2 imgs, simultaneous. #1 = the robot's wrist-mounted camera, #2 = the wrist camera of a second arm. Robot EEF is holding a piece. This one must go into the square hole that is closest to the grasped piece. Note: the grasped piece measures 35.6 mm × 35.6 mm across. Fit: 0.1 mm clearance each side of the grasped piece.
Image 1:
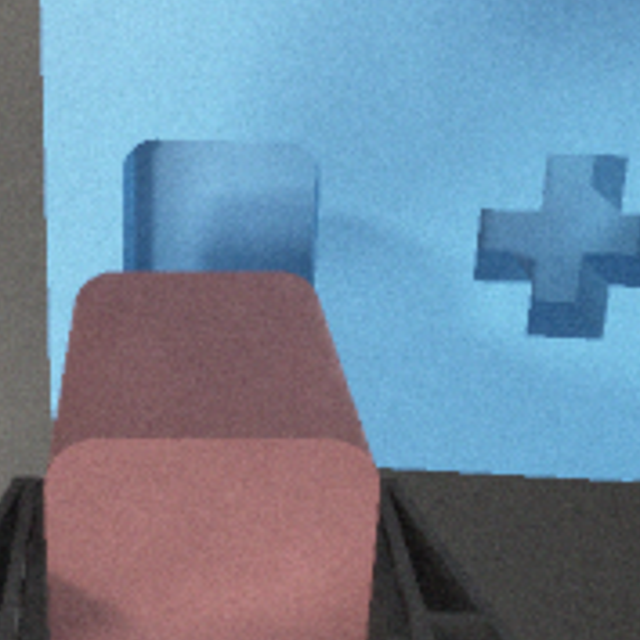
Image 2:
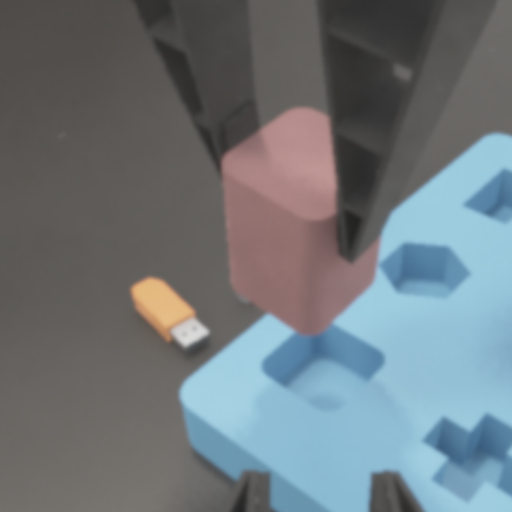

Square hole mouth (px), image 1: (218, 236)
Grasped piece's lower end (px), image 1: (195, 381)
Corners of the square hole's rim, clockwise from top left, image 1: (121, 138), (322, 143), (312, 330), (122, 322)
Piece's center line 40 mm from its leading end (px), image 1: (207, 544)
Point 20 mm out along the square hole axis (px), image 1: (213, 270)
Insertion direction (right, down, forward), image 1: [0.11, -0.32, 0.94]
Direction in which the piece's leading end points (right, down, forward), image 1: [0.00, -0.38, 0.93]
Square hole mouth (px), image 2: (323, 362)
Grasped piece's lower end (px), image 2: (303, 278)
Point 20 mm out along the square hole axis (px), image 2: (323, 323)
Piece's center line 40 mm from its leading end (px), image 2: (307, 178)
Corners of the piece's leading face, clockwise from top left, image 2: (222, 282), (296, 221), (383, 274), (311, 342)
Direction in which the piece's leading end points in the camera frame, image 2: [0.00, 0.61, 0.79]
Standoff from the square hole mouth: 45.9 mm
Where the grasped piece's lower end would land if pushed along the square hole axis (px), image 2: (305, 375)
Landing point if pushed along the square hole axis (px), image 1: (212, 280)
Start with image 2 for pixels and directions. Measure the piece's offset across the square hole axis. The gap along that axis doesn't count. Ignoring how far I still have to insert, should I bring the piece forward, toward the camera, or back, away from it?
I should bring it back.
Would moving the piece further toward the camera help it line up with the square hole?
No
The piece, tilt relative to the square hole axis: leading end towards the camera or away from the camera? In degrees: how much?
Away, 6.5°
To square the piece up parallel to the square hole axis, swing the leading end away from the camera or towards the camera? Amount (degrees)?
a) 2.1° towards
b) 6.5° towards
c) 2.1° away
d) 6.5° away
b
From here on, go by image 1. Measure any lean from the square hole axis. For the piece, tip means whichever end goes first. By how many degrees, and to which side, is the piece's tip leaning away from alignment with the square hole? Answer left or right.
6.3 degrees, left
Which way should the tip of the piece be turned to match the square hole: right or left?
Right
